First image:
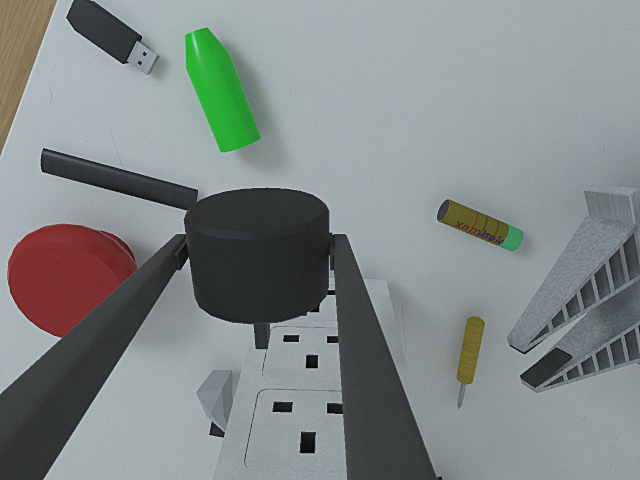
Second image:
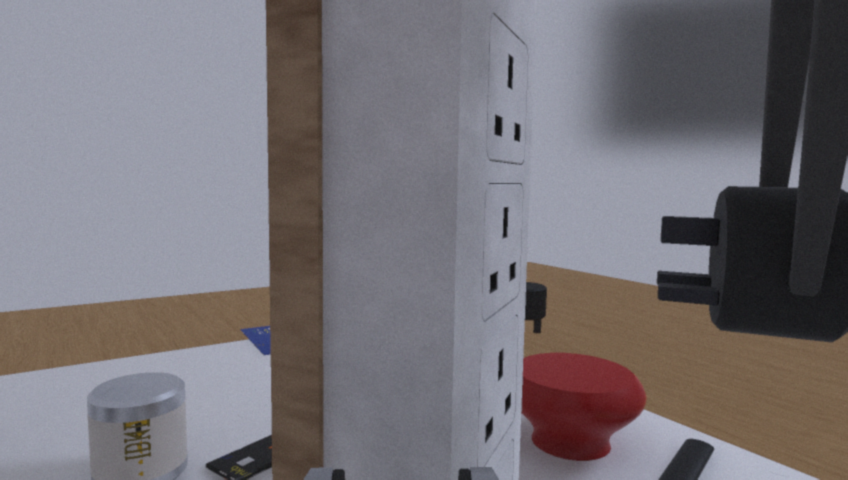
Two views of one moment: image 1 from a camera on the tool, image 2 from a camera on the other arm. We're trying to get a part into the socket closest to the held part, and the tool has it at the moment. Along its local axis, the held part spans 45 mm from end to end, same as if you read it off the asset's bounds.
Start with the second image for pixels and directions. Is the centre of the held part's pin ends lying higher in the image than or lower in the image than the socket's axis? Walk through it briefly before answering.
Tip at (659, 253), socket at (504, 246)
Gap along the axis ≈ 44.4 mm
Pushed straight in, it lands at (516, 244)
Its miss has a component of 2.6 px up in the image
Scale that way ≈ 3.08 px/mm
Offset = 2.6 / 3.08 = 0.8 mm
Final answer: Higher
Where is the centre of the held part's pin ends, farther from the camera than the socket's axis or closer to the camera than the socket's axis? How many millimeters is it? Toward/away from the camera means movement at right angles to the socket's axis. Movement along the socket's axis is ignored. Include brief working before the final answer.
The second image: tip at (659, 253), socket at (504, 246)
The first image: tip at (265, 329), socket at (308, 426)
Let g be the gap along the axis, d the offset away from the second image's camera, and s the offset downward in the second image
s ≈ -0.9 mm
In the second image it looks 46.9 mm out along the axis: 0.97 g + 0.26 d = 46.9
In the first image it looks -15.4 mm across the axis (right is positive): -0.99 d + 0.15 s = -15.4
Solving: g = 44.2 mm, d = 15.4 mm
Final answer: Farther, 15.4 mm
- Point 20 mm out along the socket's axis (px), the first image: (309, 386)
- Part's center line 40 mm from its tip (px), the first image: (258, 222)
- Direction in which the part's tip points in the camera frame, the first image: [0.00, 0.91, 0.41]
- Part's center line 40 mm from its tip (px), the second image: (815, 263)
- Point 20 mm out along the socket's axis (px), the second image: (570, 250)
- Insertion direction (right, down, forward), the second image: [-0.92, -0.06, 0.40]
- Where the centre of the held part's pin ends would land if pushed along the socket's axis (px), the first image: (269, 423)
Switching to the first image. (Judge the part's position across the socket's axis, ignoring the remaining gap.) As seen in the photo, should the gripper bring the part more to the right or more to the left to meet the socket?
It should bring it more to the right.
